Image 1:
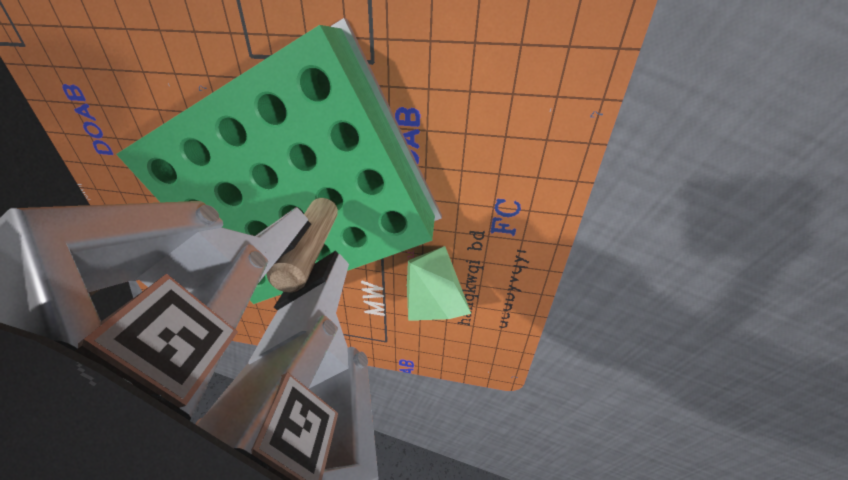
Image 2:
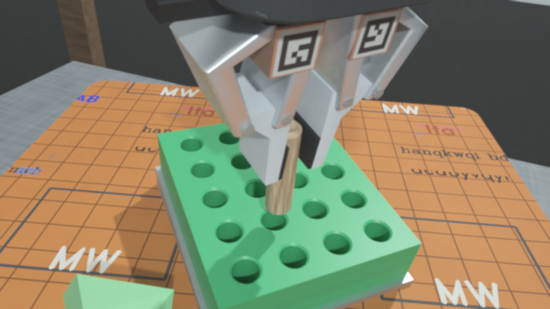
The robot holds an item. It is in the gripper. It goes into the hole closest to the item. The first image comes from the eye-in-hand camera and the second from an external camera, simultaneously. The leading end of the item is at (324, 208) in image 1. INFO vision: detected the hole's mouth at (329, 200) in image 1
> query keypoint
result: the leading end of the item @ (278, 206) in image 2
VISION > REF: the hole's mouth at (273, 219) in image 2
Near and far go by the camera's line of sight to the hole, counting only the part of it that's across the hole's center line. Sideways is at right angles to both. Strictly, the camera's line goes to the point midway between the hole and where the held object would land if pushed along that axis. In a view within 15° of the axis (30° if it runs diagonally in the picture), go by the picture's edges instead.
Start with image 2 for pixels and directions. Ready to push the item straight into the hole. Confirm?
Not yet. Swing the item's back end 5° away from the camera, pivoting on its leading end. Move the item 1 mm left and 2 mm away from the camera. Then guide it straight in.
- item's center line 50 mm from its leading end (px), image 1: (286, 277)
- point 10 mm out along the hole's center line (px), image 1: (322, 209)
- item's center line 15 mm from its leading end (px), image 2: (280, 186)
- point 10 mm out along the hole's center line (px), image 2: (275, 205)
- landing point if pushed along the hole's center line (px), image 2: (275, 221)
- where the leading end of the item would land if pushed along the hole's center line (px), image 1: (332, 199)
